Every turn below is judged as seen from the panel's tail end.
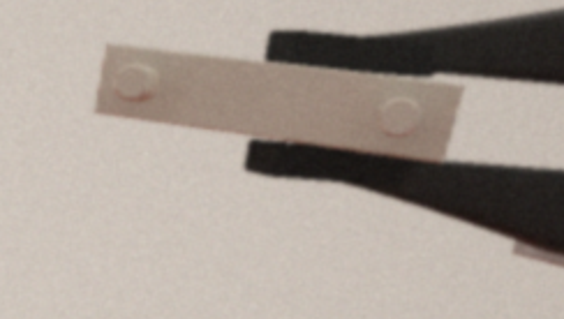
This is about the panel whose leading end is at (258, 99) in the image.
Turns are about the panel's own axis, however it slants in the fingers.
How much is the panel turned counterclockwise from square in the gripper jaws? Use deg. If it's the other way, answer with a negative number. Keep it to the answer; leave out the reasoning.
+2
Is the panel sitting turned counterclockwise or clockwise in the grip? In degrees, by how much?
counterclockwise, 2°
